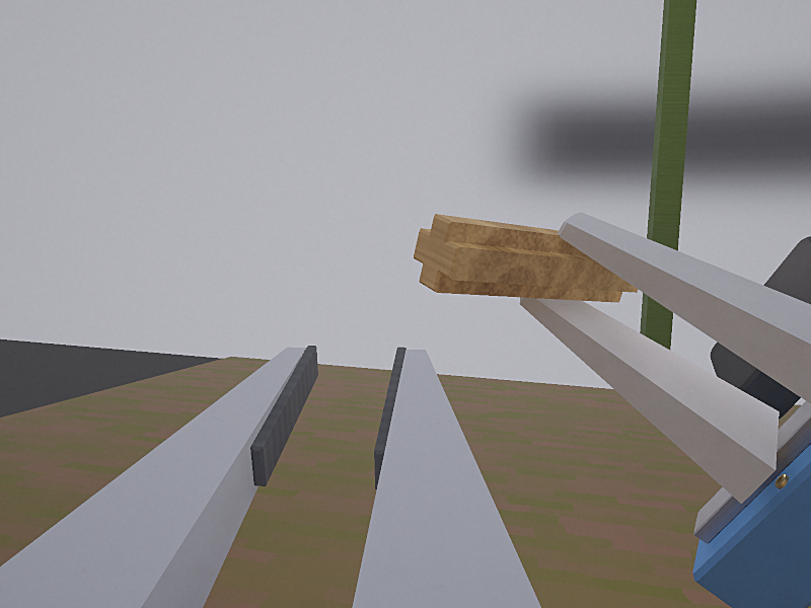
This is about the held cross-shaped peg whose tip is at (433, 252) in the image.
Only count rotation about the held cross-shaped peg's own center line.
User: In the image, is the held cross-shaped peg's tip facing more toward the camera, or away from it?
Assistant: toward

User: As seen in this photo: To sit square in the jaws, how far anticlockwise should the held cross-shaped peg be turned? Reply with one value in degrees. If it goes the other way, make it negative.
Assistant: -19.3

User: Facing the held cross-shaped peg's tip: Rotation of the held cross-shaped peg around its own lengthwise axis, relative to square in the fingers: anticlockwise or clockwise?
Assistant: anticlockwise
